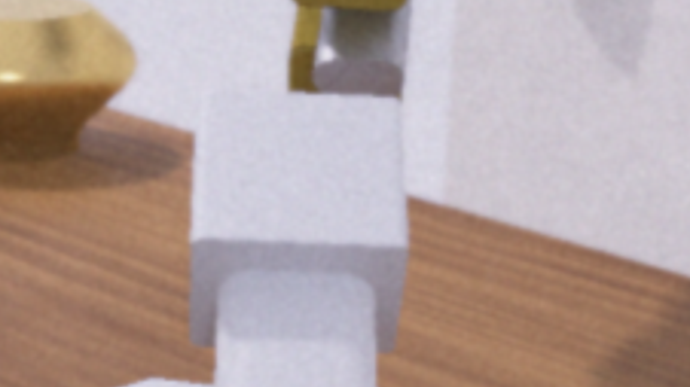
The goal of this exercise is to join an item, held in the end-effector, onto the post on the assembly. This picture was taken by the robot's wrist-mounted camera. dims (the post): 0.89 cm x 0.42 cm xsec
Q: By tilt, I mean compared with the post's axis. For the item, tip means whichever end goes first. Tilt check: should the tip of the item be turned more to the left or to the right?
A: right
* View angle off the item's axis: 43 degrees
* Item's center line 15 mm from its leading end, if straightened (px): (280, 249)
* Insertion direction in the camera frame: [0.09, -0.74, 0.66]
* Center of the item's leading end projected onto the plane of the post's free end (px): (307, 72)

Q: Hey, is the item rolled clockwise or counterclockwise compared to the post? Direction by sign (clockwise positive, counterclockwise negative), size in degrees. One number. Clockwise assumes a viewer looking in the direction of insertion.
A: 3

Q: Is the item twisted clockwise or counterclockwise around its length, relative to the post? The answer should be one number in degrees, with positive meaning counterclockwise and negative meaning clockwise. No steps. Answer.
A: -3
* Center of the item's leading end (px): (296, 148)
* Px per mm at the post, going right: 10.4
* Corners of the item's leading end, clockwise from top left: (197, 86), (402, 95), (388, 207), (195, 198)

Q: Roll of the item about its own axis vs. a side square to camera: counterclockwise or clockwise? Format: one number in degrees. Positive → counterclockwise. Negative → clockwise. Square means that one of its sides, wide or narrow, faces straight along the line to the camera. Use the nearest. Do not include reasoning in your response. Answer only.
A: -3
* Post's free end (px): (359, 79)

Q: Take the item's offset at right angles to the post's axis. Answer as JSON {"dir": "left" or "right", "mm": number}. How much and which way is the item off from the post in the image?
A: {"dir": "left", "mm": 5.0}

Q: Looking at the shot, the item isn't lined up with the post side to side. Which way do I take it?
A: Right

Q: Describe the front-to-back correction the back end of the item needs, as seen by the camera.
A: Leaning toward the camera

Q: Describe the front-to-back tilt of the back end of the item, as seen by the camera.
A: Leaning away from the camera
